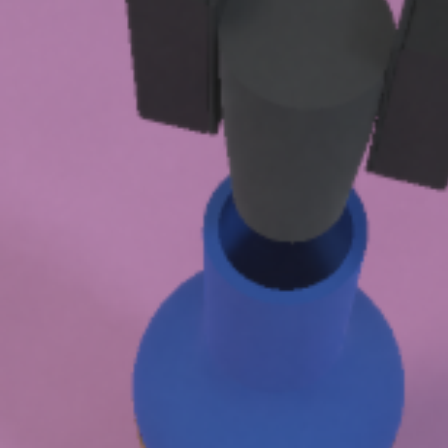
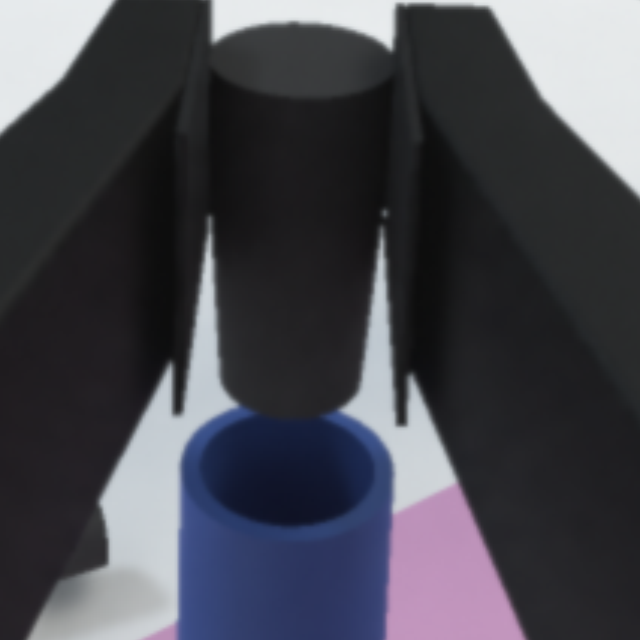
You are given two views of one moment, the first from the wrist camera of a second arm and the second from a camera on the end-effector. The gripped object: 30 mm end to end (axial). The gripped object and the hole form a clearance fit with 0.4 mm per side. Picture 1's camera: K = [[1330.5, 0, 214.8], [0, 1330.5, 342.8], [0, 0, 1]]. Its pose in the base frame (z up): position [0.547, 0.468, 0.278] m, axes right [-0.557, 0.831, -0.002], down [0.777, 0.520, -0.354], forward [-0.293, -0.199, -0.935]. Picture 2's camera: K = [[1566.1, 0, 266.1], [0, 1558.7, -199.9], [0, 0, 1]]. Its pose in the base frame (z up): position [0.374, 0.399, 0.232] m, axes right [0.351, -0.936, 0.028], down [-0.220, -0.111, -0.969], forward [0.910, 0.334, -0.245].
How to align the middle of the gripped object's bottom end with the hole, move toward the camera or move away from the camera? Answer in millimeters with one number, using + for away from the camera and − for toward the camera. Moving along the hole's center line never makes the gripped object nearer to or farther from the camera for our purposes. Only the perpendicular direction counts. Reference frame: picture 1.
0
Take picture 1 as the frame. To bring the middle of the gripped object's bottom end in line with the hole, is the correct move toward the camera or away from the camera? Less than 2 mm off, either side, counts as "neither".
neither
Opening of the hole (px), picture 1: (285, 228)
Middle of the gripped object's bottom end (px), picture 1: (289, 190)
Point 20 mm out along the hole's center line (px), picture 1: (295, 141)
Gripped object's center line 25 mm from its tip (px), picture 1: (303, 62)
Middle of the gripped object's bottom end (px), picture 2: (290, 375)
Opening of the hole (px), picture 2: (287, 466)
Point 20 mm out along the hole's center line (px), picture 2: (294, 264)
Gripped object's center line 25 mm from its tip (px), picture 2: (300, 112)
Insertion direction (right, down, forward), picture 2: [-0.03, 0.97, 0.24]
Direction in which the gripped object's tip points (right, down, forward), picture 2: [-0.03, 0.97, 0.24]
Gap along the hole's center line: 9 mm
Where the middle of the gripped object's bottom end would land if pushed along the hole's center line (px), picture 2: (287, 466)
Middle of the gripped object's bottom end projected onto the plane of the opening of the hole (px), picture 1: (285, 227)
